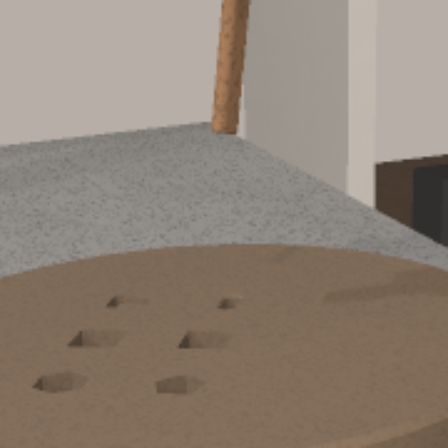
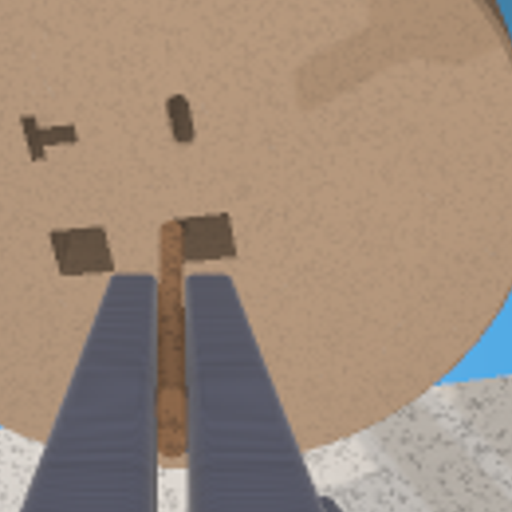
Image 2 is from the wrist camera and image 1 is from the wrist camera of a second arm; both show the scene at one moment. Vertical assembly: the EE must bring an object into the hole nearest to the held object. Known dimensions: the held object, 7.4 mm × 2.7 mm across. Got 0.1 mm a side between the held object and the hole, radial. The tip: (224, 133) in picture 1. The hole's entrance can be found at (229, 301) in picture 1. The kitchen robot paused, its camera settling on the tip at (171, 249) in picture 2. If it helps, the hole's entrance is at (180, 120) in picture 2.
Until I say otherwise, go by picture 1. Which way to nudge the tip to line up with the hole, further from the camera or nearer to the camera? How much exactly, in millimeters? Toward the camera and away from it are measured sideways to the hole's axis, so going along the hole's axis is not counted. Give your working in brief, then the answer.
Picture 1: tip at (224, 133), hole at (229, 301)
Picture 2: tip at (171, 249), hole at (180, 120)
Let g be the gap along the axis, d the offset away from picture 1's camera, and s the offset to the right in picture 1
s ≈ 0.2 mm
In picture 1 it looks 27.5 mm out along the axis: 0.95 g + 0.3 d = 27.5
In picture 2 it looks 15.2 mm out along the axis: 0.51 g - 0.77 d - 0.39 s = 15.2
Solving: g = 29.1 mm, d = -0.6 mm
So: further, 0.6 mm
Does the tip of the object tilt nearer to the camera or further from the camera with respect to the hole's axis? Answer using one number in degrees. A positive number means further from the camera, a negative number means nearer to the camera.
-11
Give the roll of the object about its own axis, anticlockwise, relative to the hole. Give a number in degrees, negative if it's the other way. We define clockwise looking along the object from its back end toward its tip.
-10
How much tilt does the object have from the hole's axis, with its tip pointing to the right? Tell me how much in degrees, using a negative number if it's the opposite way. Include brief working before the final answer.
Tip at (224, 133)
10 mm back along its center line: (230, 69)
If it were straight, that would be at (221, 69)
The difference has a component of 8.5 px to the right
At about 6.2 px/mm, that's 8.5 / 6.2 = 1.4 mm
Its back end leans asin(1.4 / 10) = 8° that way, so its tip points to the left
So: -8
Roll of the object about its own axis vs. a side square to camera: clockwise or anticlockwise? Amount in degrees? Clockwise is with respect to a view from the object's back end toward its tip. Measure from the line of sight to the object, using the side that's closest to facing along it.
clockwise, 21 degrees
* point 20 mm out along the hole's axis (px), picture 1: (225, 187)
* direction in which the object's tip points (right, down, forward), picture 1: [-0.07, 0.96, 0.28]
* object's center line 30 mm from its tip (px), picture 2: (171, 373)
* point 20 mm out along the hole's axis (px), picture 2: (171, 202)
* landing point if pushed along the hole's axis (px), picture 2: (184, 123)
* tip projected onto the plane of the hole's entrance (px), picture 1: (231, 302)
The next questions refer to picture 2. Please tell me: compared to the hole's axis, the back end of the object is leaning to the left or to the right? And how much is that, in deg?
right, 2 degrees
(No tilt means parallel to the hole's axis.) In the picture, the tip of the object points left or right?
left
